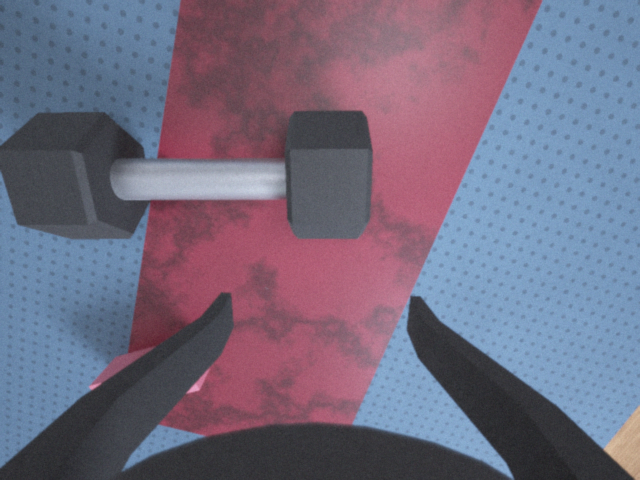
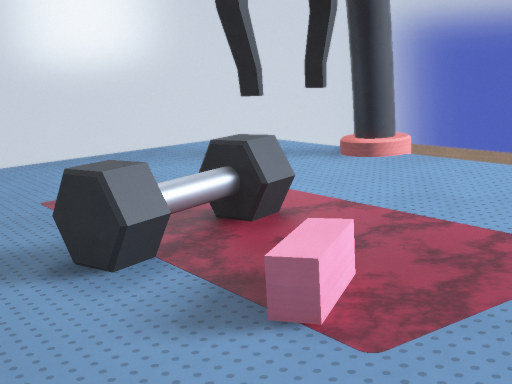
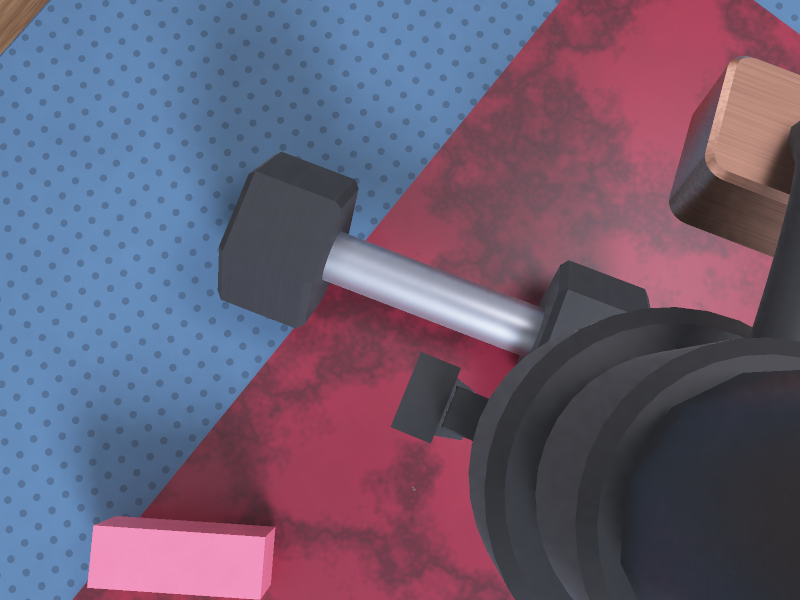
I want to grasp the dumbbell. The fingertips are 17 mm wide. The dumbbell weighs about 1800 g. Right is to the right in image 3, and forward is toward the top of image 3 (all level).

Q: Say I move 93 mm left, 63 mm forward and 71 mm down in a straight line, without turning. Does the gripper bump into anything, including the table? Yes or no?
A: Yes
